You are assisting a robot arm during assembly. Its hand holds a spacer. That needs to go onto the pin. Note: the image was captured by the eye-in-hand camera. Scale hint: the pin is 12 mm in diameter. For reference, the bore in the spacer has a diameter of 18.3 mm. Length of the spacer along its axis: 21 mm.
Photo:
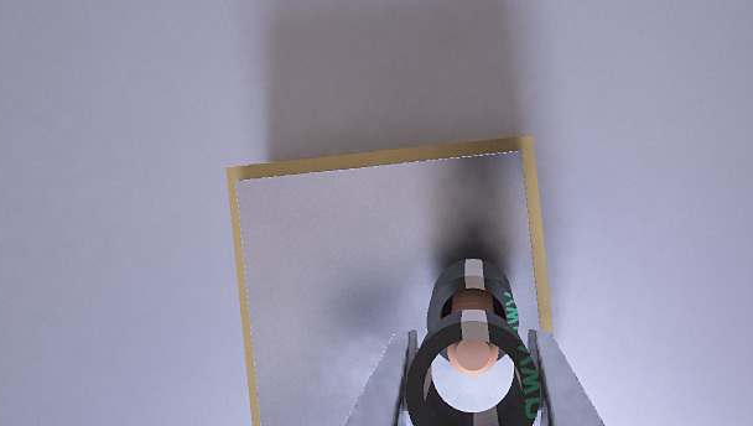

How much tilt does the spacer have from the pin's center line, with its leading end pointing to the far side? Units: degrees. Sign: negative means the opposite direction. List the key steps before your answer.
If it were straight, the spacer would be seen about 22° from end-on
It's seen about 11° from end-on
Its rear end leans 22 - 11 = 11° to the near side, so its leading end points to the far side
Final answer: +11
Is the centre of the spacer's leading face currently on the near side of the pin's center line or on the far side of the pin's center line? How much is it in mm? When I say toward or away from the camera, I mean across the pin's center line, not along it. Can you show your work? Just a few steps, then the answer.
Leading end at (472,368), pin at (473,353)
Gap along the axis ≈ 6.0 mm
Pushed straight on, it lands at (472,357)
Its miss has a component of 3.8 px to the far side
Scale that way ≈ 4.33 px/mm
Offset = 3.8 / 4.33 = 0.9 mm
Final answer: far side, 0.9 mm
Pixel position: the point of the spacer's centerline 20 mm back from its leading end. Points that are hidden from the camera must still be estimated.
(472,389)
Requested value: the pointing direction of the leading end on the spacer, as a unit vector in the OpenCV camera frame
[0.00, 0.20, 0.98]
